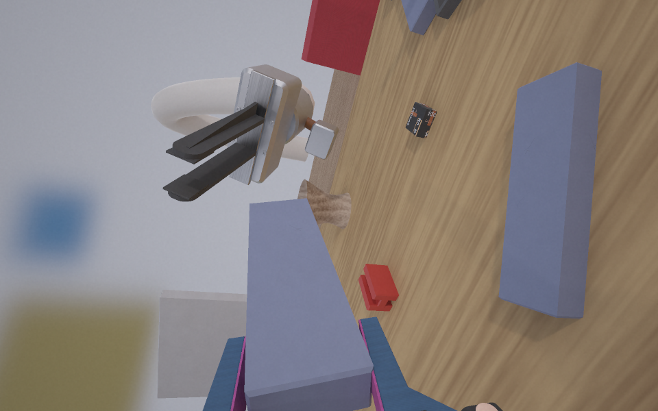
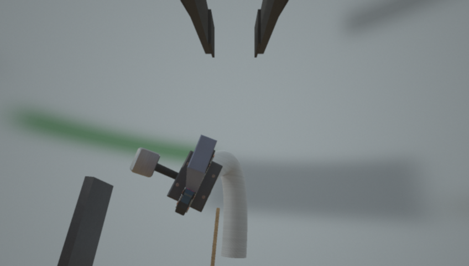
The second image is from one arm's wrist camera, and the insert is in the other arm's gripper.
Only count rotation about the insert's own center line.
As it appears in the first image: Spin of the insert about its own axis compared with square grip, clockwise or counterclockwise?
Clockwise

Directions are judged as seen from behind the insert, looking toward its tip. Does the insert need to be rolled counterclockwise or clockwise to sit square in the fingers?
Counterclockwise

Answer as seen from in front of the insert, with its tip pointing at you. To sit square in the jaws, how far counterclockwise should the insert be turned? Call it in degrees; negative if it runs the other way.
-5

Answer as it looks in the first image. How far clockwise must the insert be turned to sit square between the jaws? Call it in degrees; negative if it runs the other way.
-5
